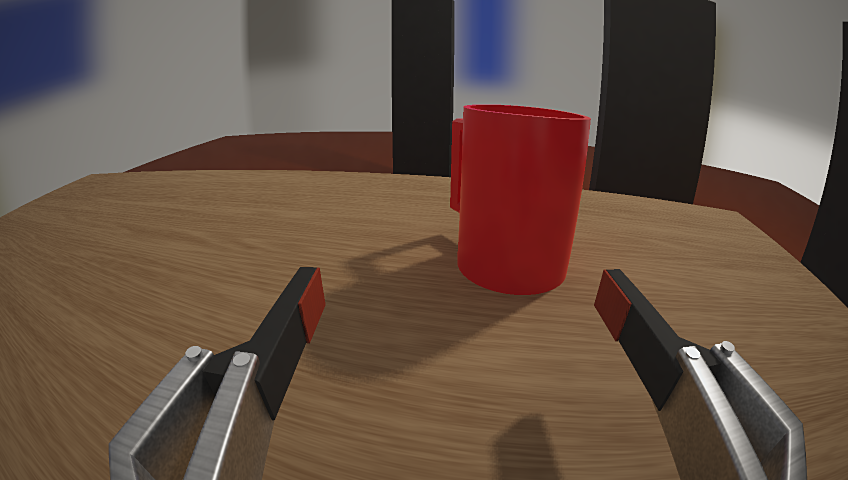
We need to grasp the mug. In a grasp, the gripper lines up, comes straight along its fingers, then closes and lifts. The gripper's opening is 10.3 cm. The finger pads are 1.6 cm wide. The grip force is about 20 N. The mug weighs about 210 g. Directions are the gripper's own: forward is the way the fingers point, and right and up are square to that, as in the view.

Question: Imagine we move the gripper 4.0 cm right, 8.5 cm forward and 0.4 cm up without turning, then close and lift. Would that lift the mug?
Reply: Yes

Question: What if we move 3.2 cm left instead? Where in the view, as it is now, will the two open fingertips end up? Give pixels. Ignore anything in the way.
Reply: (246, 283) and (519, 290)

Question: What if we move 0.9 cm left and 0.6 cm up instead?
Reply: (296, 271) and (579, 274)
